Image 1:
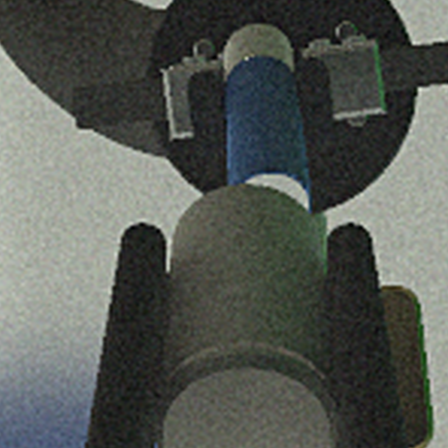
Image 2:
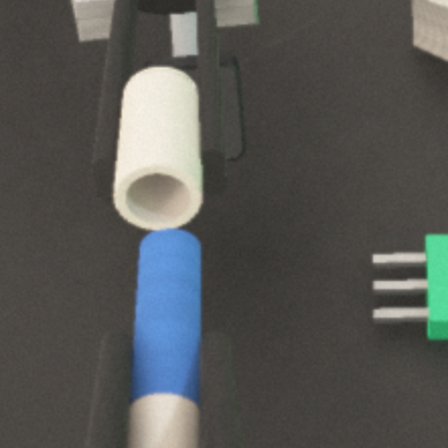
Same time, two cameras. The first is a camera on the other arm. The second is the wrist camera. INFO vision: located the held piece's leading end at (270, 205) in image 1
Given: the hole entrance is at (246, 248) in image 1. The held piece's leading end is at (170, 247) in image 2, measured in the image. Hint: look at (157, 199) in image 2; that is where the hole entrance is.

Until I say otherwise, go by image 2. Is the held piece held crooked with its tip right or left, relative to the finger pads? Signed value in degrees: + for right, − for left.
1

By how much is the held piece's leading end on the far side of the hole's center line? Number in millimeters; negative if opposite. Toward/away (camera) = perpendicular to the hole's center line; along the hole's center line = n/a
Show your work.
Tip at (170, 247), hole at (157, 199)
Gap along the axis ≈ 17.1 mm
Pushed straight in, it lands at (171, 183)
Its miss has a component of 16.0 px toward the camera
Scale that way ≈ 4.07 px/mm
Offset = 16.0 / 4.07 = 3.9 mm
=> -3.9

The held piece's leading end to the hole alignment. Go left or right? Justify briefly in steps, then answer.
Tip at (170, 247), hole at (157, 199)
Gap along the axis ≈ 17.1 mm
Pushed straight in, it lands at (171, 183)
Its miss has a component of 13.4 px right
Scale that way ≈ 5.3 px/mm
Offset = 13.4 / 5.3 = 2.5 mm
=> Left

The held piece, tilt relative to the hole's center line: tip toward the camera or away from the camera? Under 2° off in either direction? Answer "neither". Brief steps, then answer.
If it were straight, the held piece would be seen about 44° from end-on
It's seen about 49° from end-on
Its back end leans 49 - 44 = 5° away from the camera, so its tip points toward the camera
=> Toward
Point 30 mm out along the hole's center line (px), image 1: (246, 137)
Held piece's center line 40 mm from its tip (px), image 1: (259, 64)
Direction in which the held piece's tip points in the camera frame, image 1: [0.03, 0.44, -0.90]
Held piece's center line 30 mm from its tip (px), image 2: (165, 397)
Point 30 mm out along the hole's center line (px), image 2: (154, 318)
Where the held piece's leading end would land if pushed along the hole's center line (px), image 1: (273, 275)
